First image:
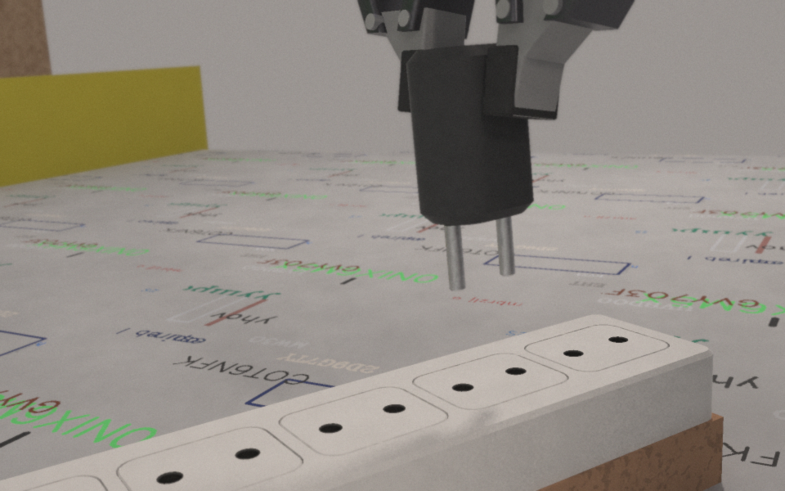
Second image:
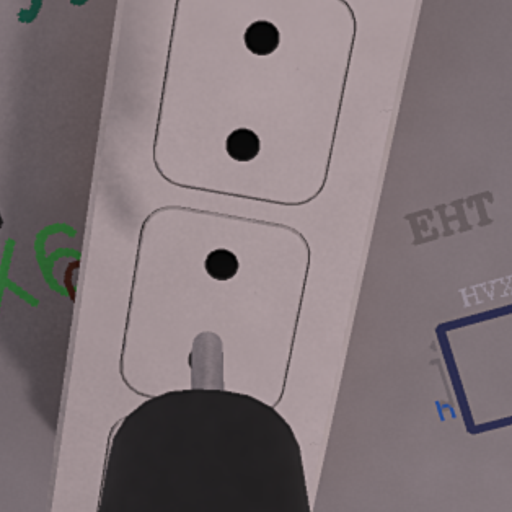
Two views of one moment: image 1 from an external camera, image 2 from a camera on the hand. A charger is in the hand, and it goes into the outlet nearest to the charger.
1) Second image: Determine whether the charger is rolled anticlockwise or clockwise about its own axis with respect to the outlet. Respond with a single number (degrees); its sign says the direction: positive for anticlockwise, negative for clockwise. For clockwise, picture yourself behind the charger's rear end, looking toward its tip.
6.0
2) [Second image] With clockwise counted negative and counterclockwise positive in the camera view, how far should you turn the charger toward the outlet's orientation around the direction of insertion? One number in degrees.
-6.0°
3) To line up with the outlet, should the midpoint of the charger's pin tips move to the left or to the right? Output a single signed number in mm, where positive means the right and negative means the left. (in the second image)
-0.1
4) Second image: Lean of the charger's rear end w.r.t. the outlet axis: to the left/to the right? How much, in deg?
3.2° right
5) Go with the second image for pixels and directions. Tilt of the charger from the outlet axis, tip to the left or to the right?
Left
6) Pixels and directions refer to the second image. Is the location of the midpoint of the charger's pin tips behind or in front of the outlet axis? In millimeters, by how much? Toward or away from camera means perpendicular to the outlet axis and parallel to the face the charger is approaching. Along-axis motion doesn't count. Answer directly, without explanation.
1.2 mm in front
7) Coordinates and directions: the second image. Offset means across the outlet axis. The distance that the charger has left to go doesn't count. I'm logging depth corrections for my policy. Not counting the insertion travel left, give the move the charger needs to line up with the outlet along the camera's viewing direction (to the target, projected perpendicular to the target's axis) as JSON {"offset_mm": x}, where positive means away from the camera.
{"offset_mm": 1.2}
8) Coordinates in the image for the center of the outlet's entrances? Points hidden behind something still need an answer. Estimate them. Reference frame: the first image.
[489, 379]
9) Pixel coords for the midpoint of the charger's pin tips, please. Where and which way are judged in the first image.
[483, 282]
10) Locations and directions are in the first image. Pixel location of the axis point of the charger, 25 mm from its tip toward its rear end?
[476, 191]
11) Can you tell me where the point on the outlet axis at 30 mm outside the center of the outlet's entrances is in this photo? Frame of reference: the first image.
[486, 275]
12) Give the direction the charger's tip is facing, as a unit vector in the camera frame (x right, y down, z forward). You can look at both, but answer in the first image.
[0.10, 0.98, 0.18]
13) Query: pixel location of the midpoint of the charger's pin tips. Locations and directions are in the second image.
[203, 403]
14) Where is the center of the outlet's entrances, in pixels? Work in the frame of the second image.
[213, 313]
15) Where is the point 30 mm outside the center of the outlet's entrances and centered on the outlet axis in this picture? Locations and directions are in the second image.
[201, 417]
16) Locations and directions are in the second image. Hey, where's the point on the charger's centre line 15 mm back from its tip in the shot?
[202, 473]
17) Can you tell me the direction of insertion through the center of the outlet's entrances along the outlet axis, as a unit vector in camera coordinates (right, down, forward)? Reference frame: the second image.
[0.05, -0.19, 0.98]
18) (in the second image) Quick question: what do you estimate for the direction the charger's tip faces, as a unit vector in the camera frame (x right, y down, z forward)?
[0.00, -0.18, 0.98]
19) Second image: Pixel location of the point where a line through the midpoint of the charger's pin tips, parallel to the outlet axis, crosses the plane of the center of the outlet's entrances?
[214, 307]
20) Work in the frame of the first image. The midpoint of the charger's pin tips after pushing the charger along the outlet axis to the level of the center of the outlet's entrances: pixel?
[486, 380]
